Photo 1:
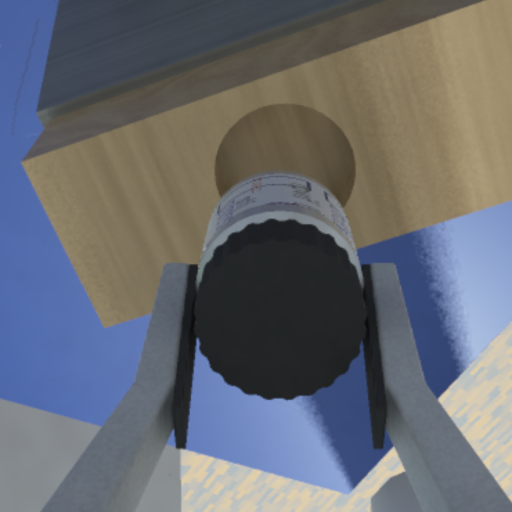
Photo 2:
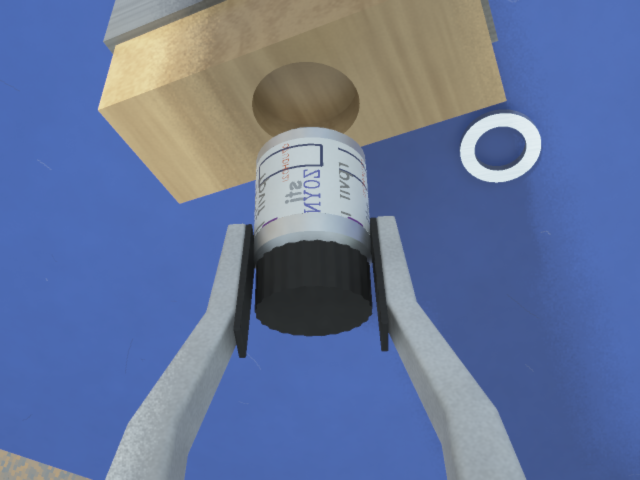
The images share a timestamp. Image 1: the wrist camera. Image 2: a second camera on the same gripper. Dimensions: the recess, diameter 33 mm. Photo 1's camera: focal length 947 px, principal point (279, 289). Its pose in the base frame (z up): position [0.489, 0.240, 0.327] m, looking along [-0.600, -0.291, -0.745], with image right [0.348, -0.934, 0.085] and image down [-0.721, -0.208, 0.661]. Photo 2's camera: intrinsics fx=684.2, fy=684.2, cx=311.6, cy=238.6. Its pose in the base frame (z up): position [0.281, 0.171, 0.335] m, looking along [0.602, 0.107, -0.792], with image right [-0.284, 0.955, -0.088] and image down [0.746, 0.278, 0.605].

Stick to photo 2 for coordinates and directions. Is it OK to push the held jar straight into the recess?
No. Swing the held jar's rear end 7° nearer to the camera, pivoting on its leading end. Shift the held jar 0.0012 m to the left and 0.0045 m further from the camera. Then guide it straight in.
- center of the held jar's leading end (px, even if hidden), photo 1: (278, 237)
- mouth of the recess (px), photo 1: (285, 172)
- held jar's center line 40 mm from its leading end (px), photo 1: (280, 306)
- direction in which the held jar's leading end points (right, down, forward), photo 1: [-0.01, -0.34, 0.94]
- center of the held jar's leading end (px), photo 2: (310, 157)
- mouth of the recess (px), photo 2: (305, 106)
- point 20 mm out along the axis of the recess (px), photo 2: (306, 152)
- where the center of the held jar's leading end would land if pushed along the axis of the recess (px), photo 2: (309, 94)
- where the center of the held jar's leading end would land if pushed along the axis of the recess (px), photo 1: (278, 190)
